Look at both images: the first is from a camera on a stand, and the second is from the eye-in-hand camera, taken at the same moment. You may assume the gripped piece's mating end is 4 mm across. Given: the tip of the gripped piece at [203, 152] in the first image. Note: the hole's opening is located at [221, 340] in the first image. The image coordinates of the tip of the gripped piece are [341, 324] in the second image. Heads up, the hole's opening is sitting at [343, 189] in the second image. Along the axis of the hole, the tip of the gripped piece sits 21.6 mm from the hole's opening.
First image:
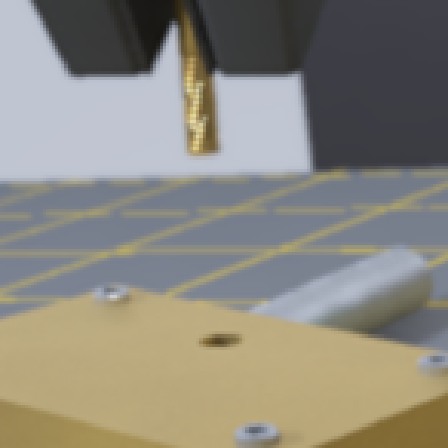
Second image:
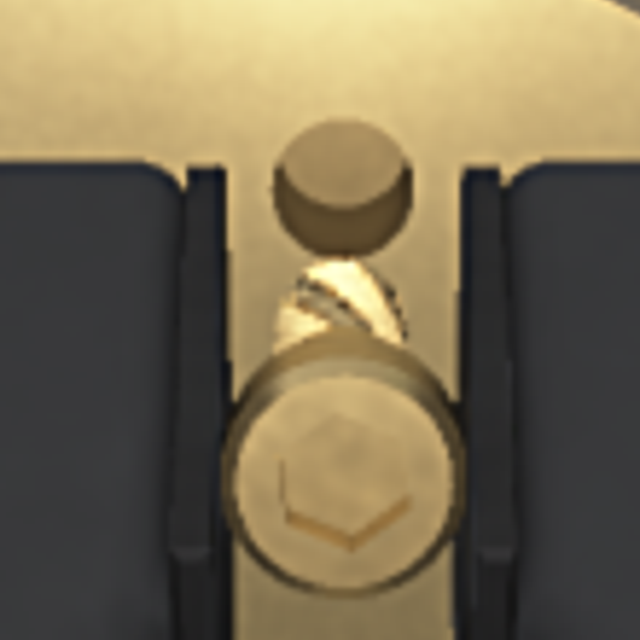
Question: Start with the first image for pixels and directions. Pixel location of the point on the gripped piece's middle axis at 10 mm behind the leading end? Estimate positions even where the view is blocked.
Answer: [196, 60]
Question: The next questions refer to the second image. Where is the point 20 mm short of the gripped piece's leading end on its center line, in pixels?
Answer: [343, 464]
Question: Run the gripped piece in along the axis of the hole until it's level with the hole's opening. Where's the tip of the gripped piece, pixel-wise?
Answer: [341, 216]
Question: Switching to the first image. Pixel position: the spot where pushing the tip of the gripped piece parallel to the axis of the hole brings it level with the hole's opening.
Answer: [218, 342]
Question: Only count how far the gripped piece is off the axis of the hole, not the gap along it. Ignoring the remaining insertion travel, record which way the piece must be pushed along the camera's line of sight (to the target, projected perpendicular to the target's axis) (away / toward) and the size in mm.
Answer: Away, 0.9 mm
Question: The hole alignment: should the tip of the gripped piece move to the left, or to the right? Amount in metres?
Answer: right, 0.0004 m
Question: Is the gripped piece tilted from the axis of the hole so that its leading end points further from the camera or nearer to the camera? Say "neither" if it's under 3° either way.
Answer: neither
